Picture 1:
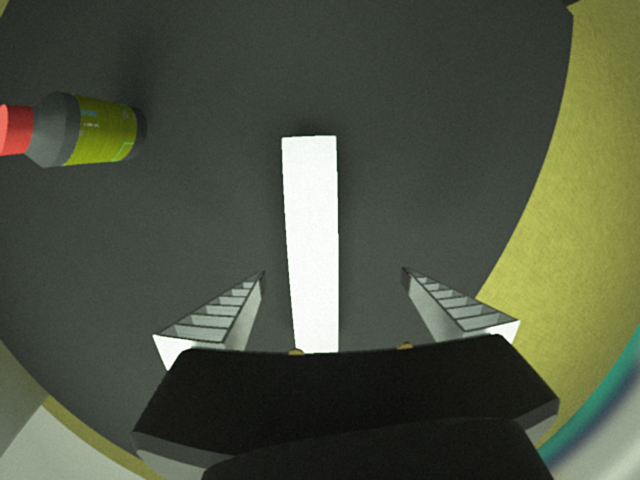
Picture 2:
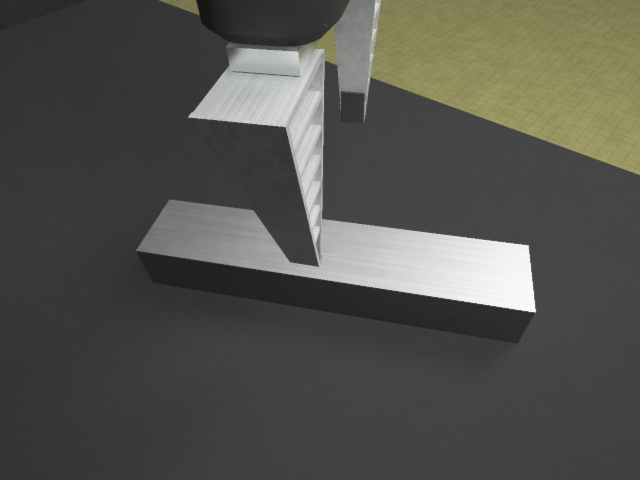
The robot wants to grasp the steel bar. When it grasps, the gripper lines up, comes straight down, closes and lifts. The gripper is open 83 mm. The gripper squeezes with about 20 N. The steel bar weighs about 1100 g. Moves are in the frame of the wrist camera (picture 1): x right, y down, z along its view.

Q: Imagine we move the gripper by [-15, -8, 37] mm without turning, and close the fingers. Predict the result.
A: It's held firmly, and lifts cleanly.

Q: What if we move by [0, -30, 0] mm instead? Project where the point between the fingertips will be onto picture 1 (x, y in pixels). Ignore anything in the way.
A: [334, 227]

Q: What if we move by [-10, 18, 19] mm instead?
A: [318, 298]
